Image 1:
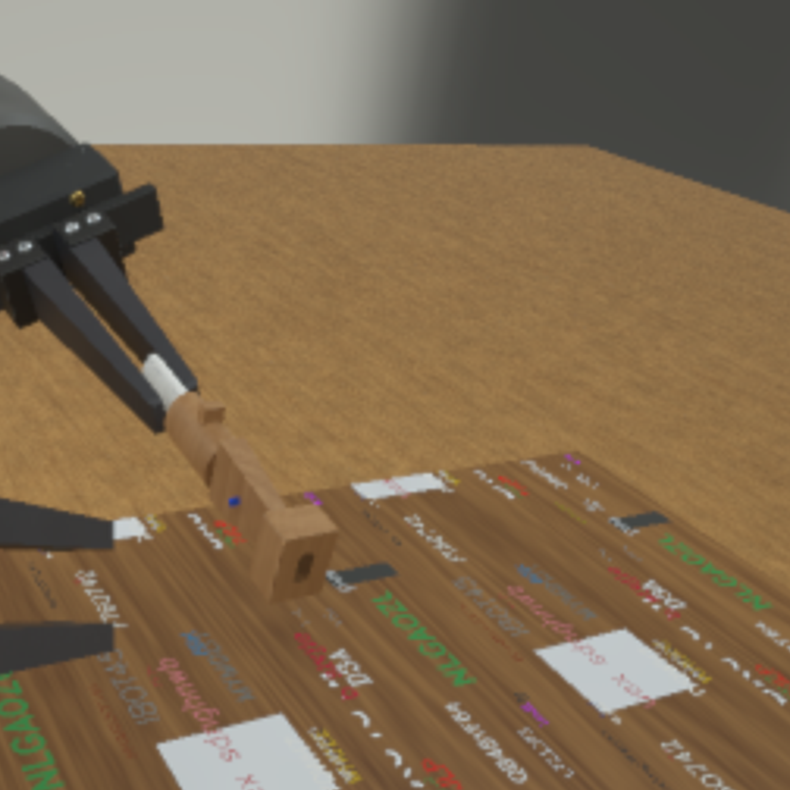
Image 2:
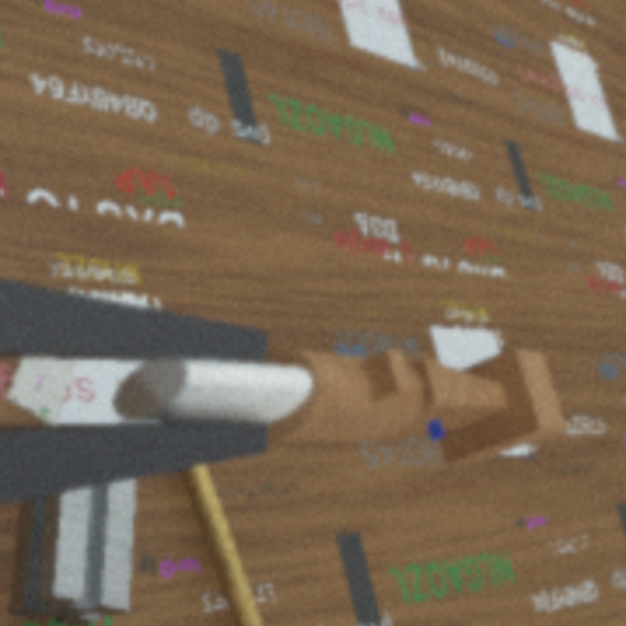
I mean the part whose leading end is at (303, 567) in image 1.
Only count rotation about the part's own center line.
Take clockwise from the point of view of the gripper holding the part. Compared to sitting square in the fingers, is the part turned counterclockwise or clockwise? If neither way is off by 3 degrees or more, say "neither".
Counterclockwise
